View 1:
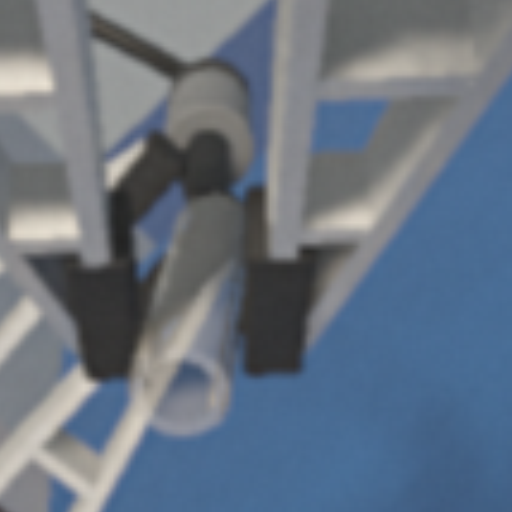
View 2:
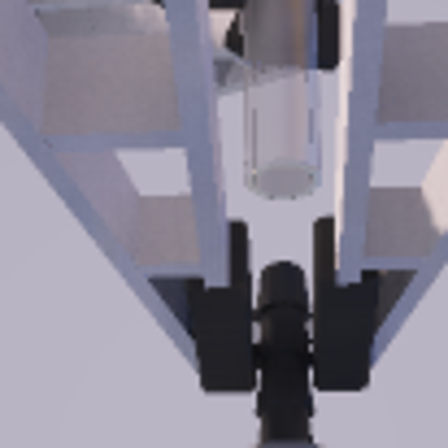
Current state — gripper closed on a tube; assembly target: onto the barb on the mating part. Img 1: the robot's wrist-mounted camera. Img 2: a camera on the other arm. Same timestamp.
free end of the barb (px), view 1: [207, 203]
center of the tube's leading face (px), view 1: [216, 232]
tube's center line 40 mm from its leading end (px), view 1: [182, 379]
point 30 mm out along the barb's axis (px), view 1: [205, 273]
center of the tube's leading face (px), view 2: [283, 181]
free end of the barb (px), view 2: [282, 274]
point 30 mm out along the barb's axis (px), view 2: [279, 100]
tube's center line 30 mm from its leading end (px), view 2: [279, 3]
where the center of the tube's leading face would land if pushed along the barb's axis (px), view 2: [285, 280]
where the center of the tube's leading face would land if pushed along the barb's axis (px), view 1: [216, 196]

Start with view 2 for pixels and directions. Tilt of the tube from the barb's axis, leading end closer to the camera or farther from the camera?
farther

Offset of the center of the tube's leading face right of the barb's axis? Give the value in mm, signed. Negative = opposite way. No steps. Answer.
+0.4

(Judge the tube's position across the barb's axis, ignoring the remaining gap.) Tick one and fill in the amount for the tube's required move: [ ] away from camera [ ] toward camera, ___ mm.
Toward camera, 1.6 mm

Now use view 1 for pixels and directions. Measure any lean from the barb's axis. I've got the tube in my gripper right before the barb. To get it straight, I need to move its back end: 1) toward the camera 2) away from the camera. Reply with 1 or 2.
1

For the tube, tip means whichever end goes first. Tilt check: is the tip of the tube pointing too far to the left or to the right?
right

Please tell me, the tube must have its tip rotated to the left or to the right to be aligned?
To the left.
